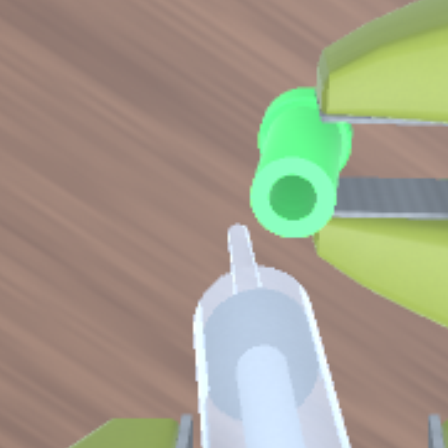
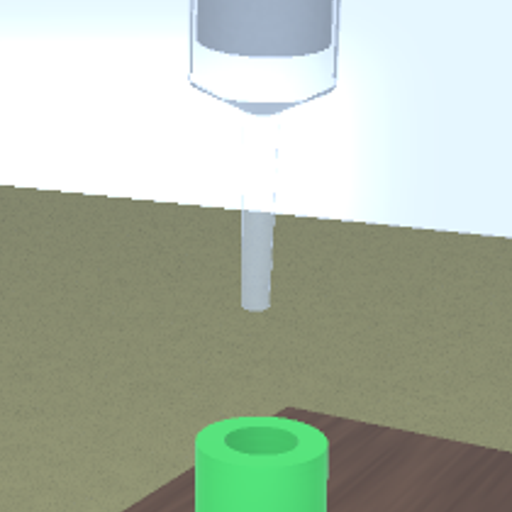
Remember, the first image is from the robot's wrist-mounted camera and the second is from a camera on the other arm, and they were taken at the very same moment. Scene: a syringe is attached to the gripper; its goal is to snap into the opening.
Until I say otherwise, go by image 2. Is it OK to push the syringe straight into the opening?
Not yet. Swing the syringe's rear end 12° further from the camera, pivoting on its tip. Shift the syringe 6.7 mm nearer to the camera. Then guide it straight in.
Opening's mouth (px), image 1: (292, 197)
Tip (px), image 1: (237, 233)
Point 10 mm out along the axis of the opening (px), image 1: (286, 227)
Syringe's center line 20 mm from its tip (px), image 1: (250, 305)
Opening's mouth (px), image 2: (261, 440)
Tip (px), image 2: (255, 304)
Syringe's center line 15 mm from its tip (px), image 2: (259, 167)
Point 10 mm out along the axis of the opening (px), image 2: (263, 339)
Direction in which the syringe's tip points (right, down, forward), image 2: [-0.02, 0.97, 0.25]
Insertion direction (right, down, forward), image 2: [-0.01, 1.00, 0.04]
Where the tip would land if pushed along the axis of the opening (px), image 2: (253, 415)
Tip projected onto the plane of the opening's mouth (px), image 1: (248, 199)
